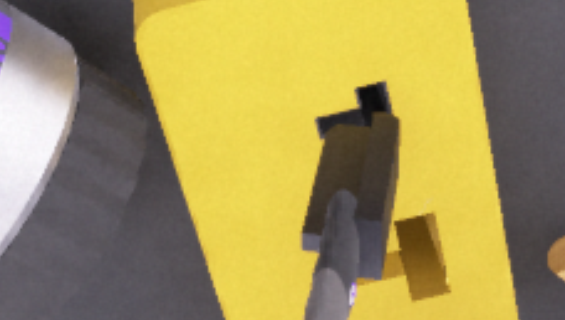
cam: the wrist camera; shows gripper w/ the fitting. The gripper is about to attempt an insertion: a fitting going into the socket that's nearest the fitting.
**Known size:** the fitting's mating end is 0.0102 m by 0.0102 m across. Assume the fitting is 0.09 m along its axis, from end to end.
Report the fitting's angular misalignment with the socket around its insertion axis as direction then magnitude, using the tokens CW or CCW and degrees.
CW 10.0
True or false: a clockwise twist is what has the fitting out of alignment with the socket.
True
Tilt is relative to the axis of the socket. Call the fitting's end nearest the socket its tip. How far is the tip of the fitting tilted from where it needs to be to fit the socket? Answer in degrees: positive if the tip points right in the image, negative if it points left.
+18.0°
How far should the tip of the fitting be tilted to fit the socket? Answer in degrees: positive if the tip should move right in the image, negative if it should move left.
-18.0°
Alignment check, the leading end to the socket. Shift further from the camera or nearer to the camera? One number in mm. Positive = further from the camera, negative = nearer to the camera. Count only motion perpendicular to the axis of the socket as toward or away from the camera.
+3.9
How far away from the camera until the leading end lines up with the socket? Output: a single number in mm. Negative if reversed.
+3.9
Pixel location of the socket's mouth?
[354, 120]
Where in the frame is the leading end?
[364, 133]
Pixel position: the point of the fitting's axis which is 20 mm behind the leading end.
[344, 231]
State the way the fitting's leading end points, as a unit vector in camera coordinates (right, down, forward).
[0.26, -0.55, 0.79]
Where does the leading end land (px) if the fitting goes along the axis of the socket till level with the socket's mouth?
[354, 98]
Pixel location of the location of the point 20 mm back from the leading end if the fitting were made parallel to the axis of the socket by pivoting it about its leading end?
[393, 226]
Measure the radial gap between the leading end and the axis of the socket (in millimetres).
4.0
